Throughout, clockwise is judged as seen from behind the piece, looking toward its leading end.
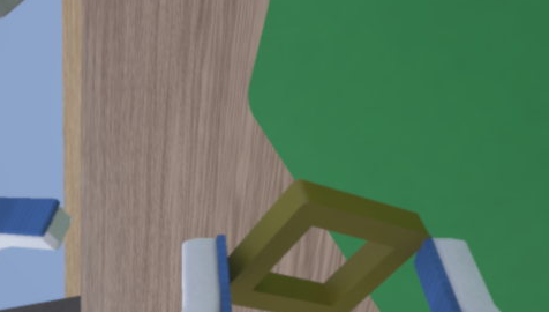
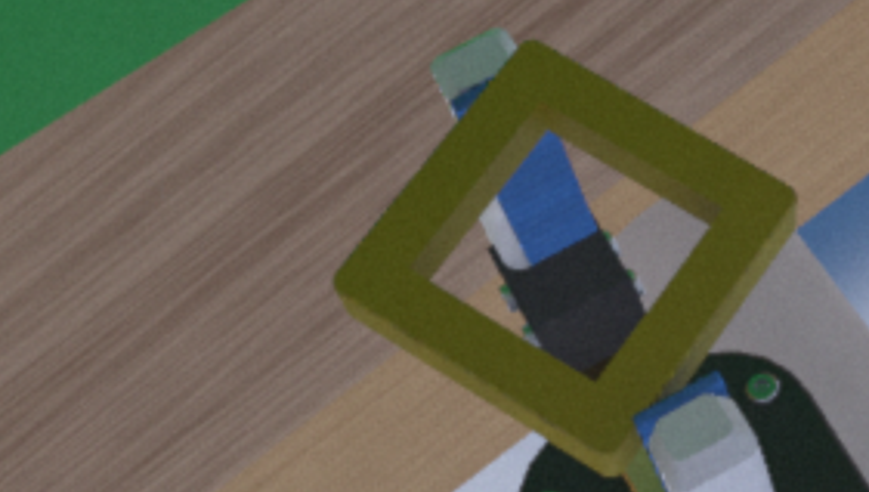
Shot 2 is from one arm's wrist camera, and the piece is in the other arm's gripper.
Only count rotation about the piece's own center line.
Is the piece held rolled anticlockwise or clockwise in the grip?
clockwise

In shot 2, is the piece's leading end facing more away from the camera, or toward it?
toward

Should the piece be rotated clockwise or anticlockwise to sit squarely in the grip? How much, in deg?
28° anticlockwise
